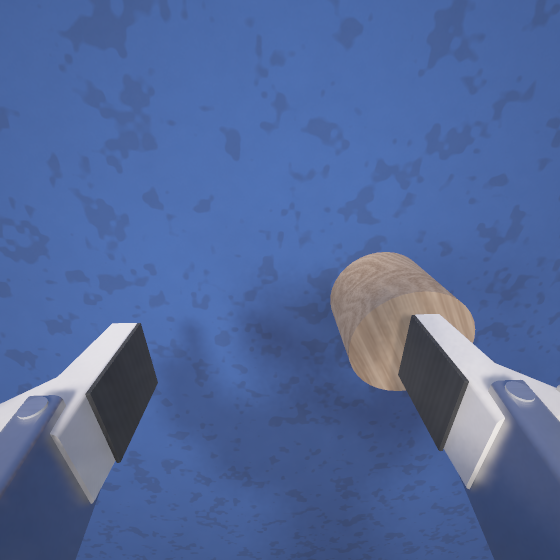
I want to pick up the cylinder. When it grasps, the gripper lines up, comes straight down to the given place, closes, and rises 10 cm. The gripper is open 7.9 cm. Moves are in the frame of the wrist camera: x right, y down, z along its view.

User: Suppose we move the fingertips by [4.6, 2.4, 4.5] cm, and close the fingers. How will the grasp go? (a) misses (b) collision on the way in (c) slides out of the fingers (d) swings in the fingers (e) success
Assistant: a
